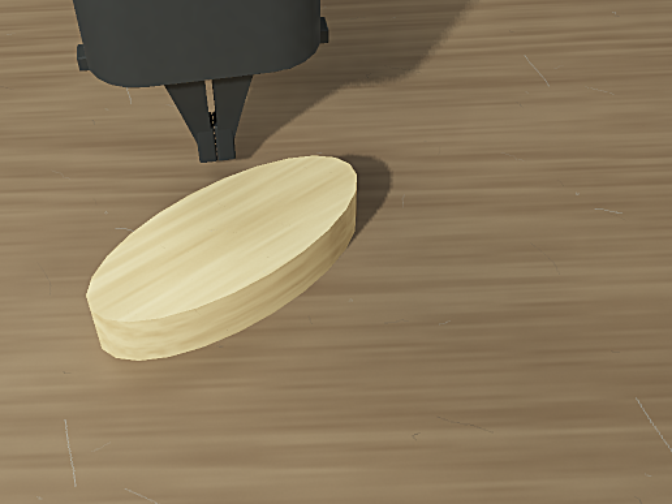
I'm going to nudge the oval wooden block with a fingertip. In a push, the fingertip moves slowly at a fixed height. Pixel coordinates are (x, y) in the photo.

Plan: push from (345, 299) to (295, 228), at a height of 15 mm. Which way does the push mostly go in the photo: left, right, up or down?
up

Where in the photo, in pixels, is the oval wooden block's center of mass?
(231, 252)

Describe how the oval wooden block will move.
It slides, and turns counterclockwise by about 20° (seen from above).
